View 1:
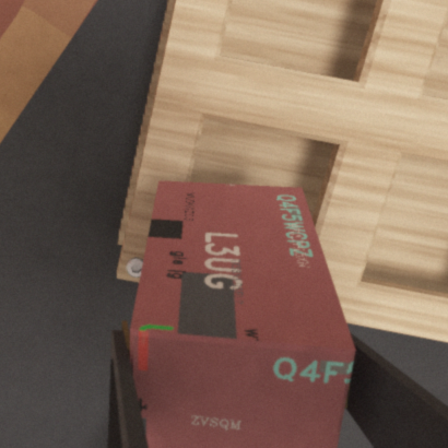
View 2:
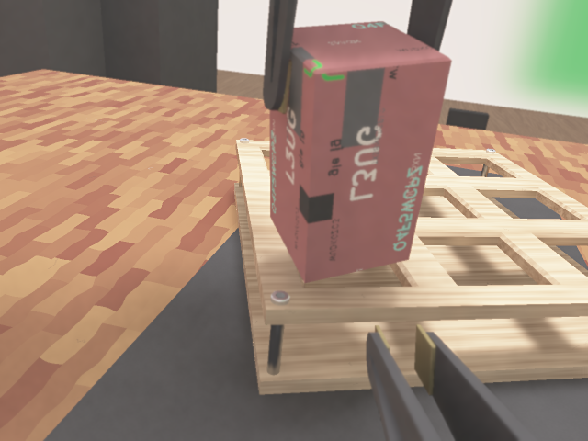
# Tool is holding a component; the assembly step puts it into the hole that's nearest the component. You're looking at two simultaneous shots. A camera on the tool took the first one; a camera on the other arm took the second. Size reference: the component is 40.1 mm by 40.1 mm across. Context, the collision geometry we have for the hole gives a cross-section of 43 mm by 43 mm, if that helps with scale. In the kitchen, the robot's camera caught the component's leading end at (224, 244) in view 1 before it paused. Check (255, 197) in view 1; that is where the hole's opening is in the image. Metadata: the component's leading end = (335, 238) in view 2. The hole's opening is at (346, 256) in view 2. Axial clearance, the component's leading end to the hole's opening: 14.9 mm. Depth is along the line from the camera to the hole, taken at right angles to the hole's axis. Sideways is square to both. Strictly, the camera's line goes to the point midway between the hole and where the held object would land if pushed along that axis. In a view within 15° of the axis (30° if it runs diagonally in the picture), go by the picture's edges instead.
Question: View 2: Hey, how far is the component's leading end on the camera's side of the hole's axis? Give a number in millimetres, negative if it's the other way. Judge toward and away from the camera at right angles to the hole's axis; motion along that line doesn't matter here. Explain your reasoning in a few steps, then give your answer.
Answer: View 2: leading end at (335, 238), hole at (346, 256)
View 1: leading end at (224, 244), hole at (255, 197)
Let g be the gap along the axis, d the offset away from view 2's camera, and s the offset to the right in view 2
s ≈ -5.3 mm
In view 2 it looks 5.9 mm out along the axis: 0.88 g + 0.48 d + 0.01 s = 5.9
In view 1 it looks -15.6 mm across the axis (right is positive): 0.92 d + 0.39 s = -15.6
Solving: g = 14.8 mm, d = -14.7 mm
=> 14.7

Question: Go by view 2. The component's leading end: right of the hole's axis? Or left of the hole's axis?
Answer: Left

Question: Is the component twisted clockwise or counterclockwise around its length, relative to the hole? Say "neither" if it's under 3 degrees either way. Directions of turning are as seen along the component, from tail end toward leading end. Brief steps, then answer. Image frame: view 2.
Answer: Across its leading end, its midline runs from (287, 248) to (380, 229)
Matched to the hole, that would run from (285, 242) to (384, 235)
So it's rolled about 11° counterclockwise
=> Counterclockwise

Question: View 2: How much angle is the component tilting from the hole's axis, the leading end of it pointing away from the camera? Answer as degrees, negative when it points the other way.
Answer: 11

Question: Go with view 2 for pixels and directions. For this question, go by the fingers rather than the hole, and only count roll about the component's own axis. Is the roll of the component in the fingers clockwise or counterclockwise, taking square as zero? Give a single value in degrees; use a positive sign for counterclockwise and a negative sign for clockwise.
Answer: 1

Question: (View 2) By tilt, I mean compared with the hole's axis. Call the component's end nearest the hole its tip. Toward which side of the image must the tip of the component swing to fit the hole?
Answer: Left

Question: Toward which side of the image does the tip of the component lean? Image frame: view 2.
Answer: Right
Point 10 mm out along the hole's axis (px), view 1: (262, 207)
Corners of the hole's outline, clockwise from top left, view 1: (205, 119), (341, 145), (303, 272), (174, 247)
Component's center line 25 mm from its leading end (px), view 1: (226, 289)
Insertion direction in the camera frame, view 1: [0.05, -0.26, 0.96]
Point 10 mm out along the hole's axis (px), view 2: (349, 235)
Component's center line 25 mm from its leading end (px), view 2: (341, 183)
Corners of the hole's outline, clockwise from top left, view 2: (288, 232), (379, 233), (413, 284), (305, 285)
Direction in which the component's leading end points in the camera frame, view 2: [-0.02, 0.80, 0.60]
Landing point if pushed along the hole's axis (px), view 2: (330, 272)
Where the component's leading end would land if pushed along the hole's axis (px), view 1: (216, 228)

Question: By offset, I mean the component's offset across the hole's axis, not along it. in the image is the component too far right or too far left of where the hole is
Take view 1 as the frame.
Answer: too far left

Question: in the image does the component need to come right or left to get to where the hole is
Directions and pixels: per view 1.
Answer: right
